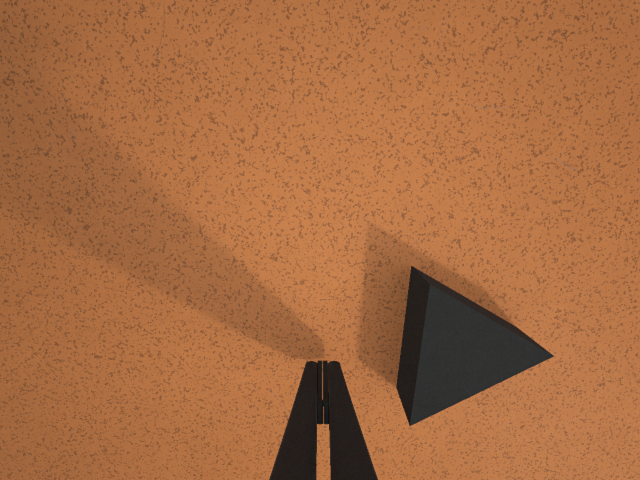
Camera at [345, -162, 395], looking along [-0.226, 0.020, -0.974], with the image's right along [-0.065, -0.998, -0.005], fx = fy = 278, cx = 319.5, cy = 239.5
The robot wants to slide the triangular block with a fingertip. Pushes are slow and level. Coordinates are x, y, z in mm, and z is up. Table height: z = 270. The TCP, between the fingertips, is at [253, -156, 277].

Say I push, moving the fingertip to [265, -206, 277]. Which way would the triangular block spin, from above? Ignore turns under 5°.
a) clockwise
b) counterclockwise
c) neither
c

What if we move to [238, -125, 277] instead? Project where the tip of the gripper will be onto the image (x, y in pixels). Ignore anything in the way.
[263, 398]
